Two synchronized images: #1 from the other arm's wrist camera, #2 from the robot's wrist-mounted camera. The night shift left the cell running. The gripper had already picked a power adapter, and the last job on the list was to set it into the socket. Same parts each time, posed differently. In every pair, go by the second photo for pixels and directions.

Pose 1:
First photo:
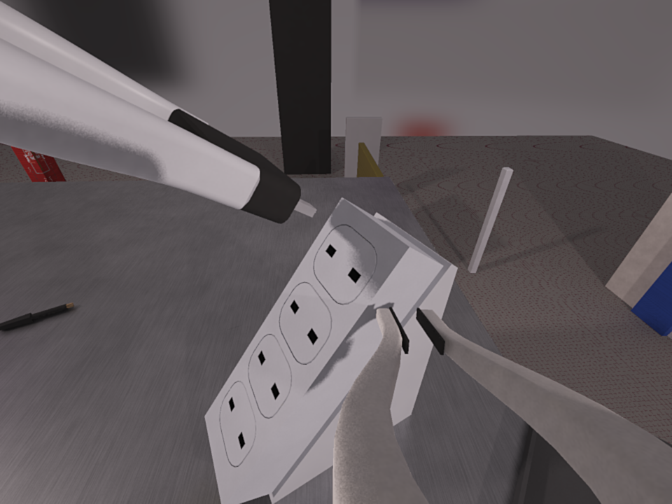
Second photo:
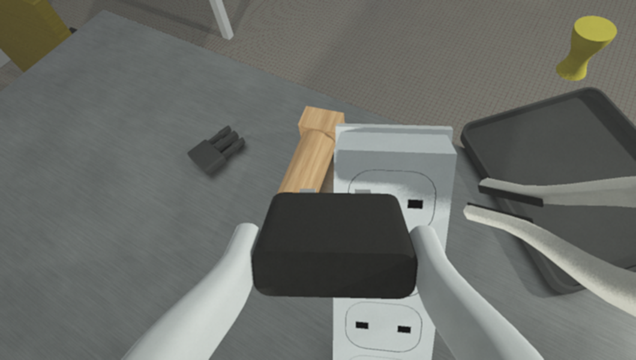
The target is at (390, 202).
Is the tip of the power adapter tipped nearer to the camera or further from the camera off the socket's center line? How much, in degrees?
0 degrees

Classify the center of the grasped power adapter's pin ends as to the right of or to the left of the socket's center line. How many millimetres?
24.2 mm left

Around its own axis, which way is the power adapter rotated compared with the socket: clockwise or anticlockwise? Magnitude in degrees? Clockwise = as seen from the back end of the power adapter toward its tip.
0 degrees

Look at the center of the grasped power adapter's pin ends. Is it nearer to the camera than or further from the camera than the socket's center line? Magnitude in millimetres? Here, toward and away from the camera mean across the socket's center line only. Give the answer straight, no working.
12.1 mm nearer

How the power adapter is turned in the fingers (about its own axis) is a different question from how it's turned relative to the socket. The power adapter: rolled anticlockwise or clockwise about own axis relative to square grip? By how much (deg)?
0 degrees
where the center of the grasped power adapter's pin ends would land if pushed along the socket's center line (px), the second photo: (340, 172)

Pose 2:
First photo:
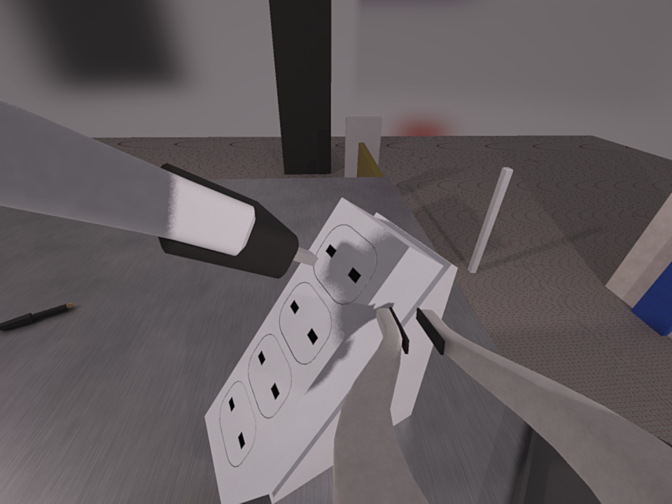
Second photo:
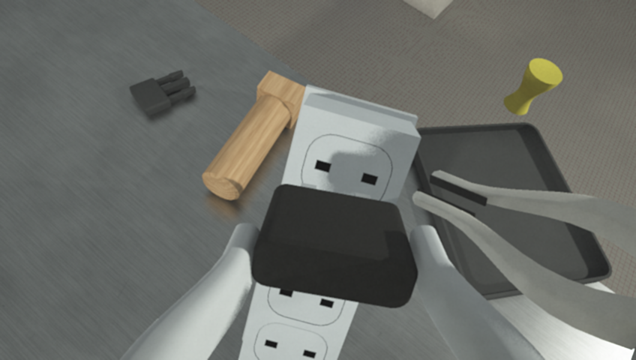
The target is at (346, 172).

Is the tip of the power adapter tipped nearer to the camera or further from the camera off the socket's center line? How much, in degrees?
1 degree nearer

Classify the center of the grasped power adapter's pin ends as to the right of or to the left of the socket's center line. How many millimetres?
4.3 mm left

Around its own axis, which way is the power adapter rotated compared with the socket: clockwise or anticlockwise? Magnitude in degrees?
5 degrees anticlockwise

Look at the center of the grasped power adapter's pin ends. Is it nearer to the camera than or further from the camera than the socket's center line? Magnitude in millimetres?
0.7 mm further

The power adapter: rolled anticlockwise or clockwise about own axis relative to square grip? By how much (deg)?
11 degrees clockwise
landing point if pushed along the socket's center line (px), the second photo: (336, 173)

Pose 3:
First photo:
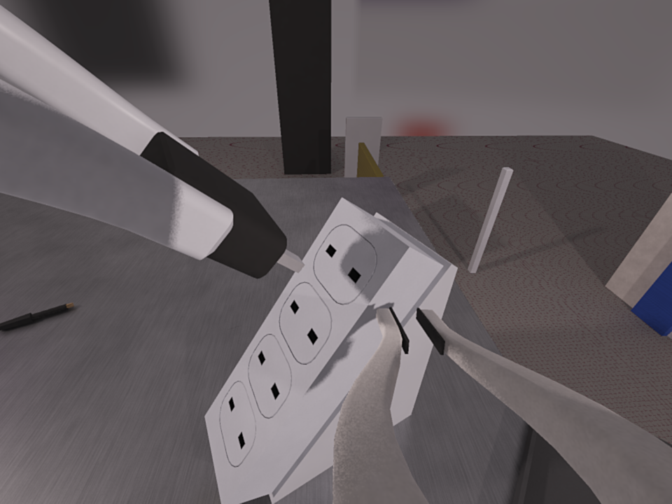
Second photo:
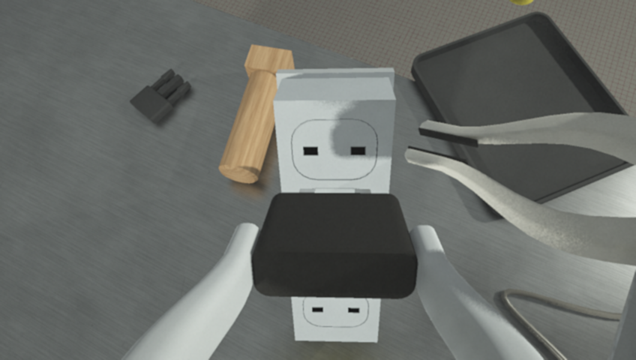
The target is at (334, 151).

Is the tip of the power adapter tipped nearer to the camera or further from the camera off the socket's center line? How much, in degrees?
9 degrees further

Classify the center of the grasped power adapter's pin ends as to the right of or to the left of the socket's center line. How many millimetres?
0.8 mm right

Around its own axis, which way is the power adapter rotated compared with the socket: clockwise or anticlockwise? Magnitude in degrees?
1 degree clockwise

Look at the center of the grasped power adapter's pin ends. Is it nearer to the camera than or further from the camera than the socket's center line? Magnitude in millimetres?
3.1 mm further

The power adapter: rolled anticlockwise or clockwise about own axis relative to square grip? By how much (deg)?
0 degrees
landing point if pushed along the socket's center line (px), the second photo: (335, 156)

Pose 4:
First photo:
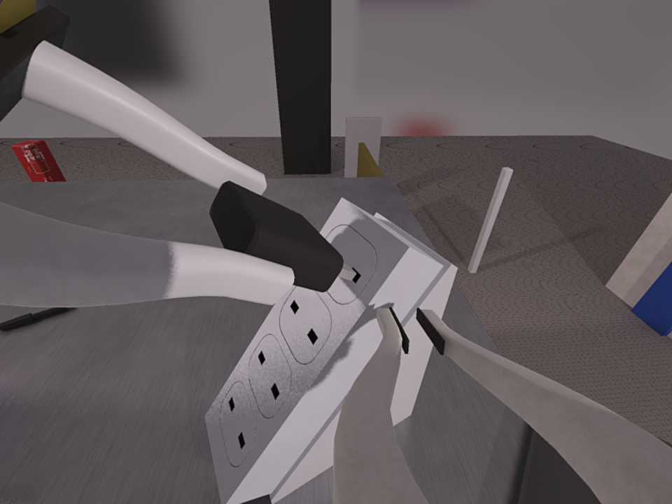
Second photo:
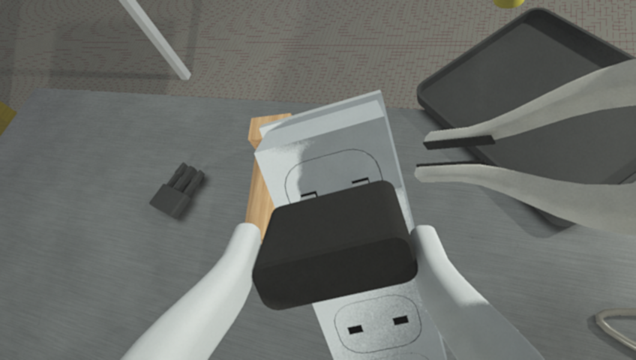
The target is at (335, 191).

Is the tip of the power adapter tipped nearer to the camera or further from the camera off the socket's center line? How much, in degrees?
0 degrees

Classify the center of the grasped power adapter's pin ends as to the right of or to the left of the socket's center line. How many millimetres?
0.1 mm left

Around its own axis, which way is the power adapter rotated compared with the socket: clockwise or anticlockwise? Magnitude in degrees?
0 degrees

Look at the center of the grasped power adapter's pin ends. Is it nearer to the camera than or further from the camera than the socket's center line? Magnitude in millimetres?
0.3 mm nearer

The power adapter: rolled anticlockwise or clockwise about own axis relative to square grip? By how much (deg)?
16 degrees anticlockwise
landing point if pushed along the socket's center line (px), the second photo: (335, 190)

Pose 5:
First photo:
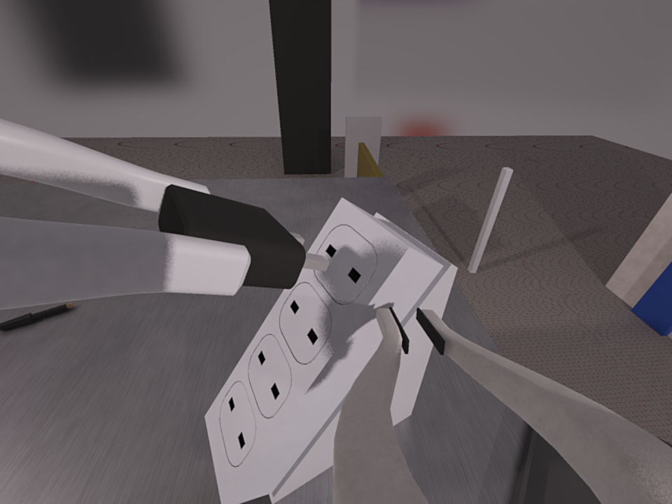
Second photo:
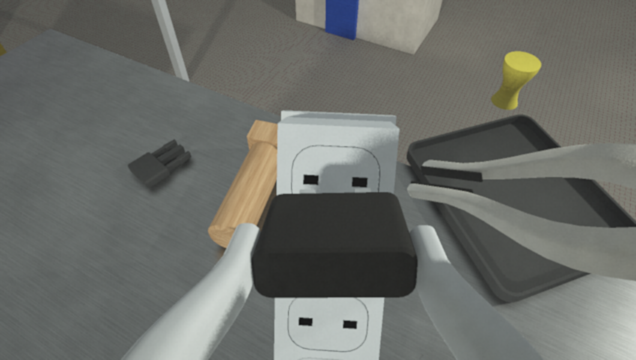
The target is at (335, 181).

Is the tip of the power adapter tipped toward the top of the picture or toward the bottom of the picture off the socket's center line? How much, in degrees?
9 degrees up

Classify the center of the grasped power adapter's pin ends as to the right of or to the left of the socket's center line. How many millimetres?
0.1 mm right

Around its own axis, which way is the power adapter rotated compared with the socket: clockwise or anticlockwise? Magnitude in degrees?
4 degrees anticlockwise

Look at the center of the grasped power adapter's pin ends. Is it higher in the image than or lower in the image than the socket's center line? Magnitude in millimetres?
0.1 mm lower

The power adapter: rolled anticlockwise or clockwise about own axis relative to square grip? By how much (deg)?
2 degrees anticlockwise
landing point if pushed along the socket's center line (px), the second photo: (335, 181)

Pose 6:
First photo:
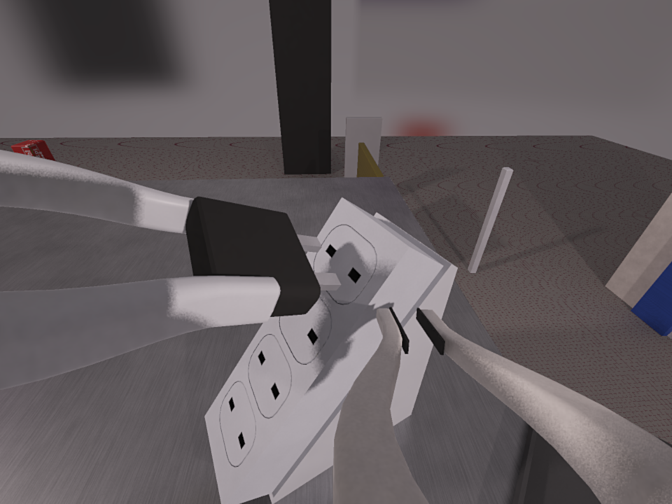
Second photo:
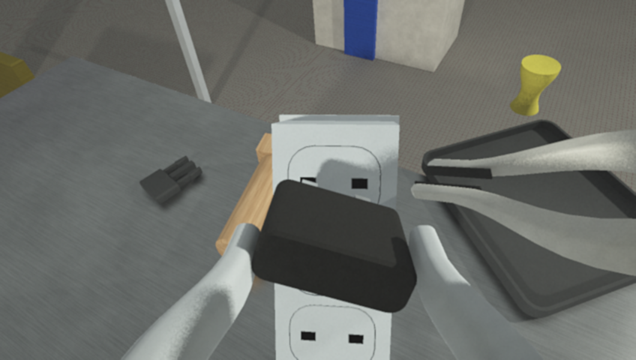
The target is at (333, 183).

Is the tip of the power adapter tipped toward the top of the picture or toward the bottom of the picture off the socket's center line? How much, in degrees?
12 degrees up

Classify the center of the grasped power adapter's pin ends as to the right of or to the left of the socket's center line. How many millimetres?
1.2 mm right

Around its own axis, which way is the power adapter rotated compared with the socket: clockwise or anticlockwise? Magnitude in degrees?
17 degrees clockwise

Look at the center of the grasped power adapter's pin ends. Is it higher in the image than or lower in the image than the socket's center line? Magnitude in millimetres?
2.2 mm lower

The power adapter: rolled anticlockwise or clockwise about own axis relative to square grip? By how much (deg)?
17 degrees clockwise
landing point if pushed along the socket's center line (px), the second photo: (336, 188)
